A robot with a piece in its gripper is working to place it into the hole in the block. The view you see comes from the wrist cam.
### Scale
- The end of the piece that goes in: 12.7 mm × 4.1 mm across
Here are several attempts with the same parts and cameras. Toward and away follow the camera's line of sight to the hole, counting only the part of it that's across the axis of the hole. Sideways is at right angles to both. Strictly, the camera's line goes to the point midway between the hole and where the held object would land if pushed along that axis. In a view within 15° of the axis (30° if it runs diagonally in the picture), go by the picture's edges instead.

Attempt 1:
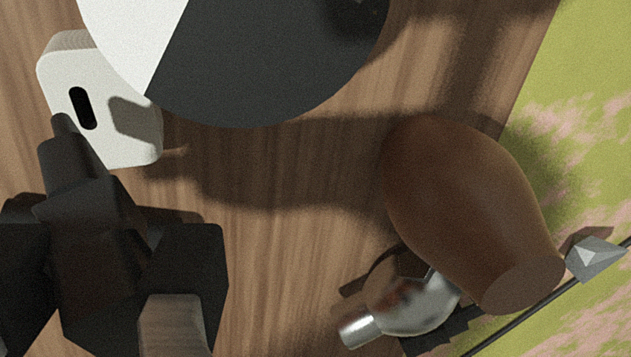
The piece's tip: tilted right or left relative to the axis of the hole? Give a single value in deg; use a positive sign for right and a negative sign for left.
-19
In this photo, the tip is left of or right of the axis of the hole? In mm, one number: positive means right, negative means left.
-1.3
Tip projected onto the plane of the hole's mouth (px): [79, 102]

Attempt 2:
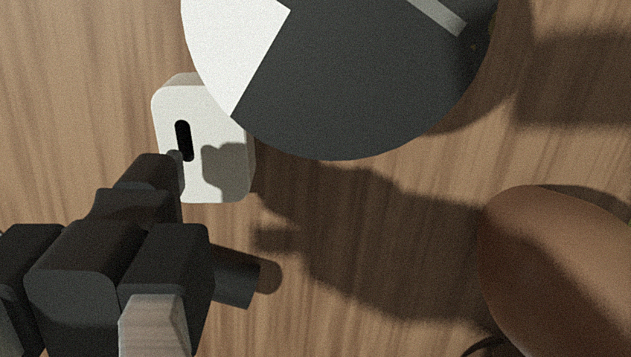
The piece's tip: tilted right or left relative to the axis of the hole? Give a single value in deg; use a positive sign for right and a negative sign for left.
0
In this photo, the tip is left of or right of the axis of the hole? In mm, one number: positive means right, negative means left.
0.1
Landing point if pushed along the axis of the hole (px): [186, 153]

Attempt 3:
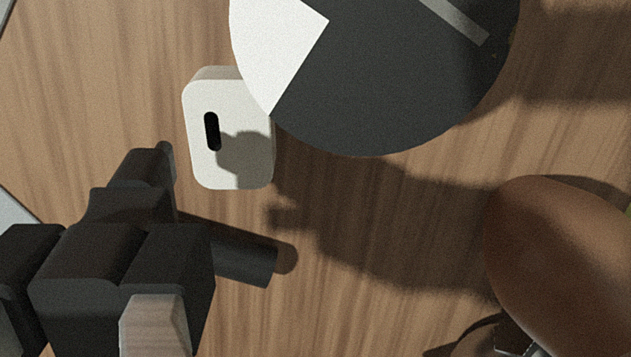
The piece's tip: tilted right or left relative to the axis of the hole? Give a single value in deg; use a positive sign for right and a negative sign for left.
-3
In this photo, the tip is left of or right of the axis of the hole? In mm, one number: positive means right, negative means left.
-6.9
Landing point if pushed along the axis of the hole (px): [185, 131]

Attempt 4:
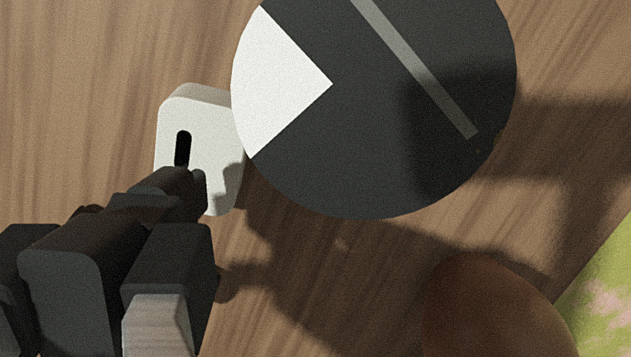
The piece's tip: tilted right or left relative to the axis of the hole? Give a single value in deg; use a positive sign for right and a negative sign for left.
11
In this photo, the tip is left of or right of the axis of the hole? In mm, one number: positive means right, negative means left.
9.1
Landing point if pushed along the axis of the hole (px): [210, 168]

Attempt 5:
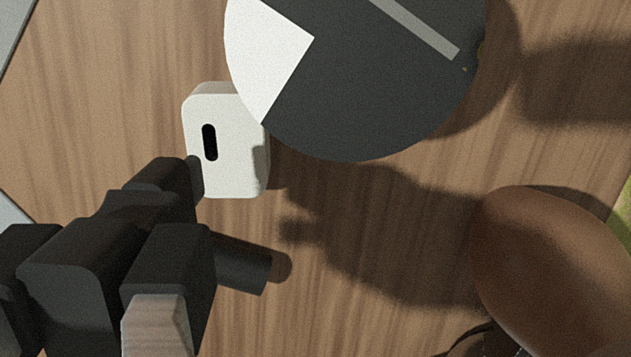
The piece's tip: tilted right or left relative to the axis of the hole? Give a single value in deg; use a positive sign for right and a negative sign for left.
7
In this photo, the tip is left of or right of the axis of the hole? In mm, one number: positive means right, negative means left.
0.8
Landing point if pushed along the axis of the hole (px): [214, 139]

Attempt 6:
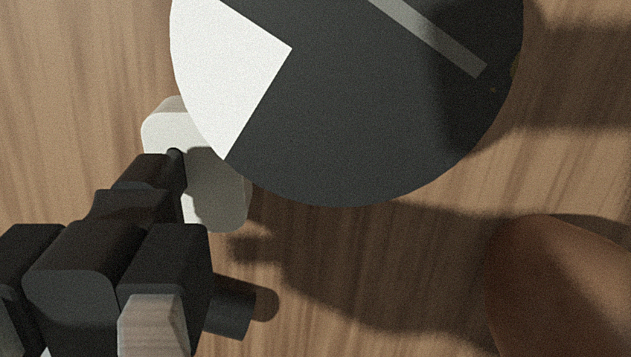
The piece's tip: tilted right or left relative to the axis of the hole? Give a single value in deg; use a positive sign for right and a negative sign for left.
0
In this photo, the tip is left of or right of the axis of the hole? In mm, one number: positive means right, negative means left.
0.0
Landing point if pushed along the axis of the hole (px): [176, 169]

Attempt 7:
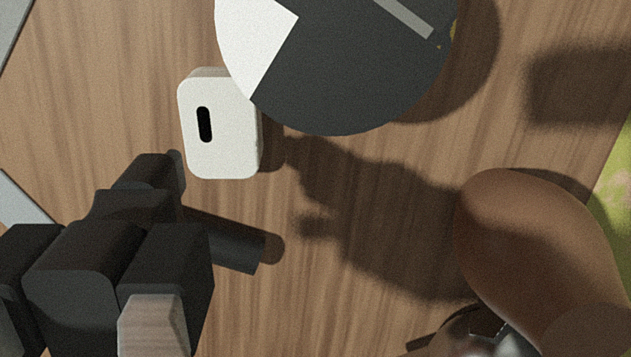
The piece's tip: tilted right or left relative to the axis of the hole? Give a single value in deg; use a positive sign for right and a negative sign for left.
0
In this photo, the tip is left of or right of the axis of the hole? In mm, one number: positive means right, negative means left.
0.0
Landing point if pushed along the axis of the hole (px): [204, 124]

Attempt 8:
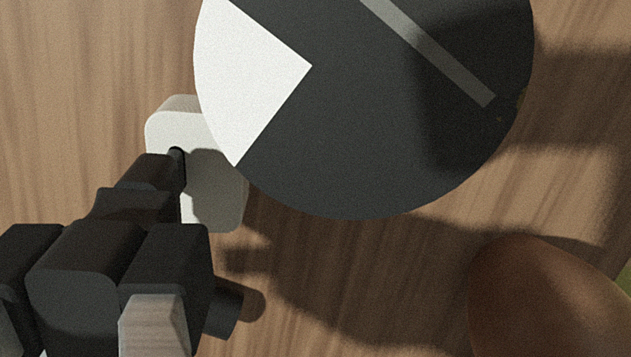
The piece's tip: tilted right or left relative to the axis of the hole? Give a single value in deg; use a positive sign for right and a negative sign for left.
0
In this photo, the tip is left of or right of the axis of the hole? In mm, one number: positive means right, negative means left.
0.0
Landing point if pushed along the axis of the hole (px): [177, 168]
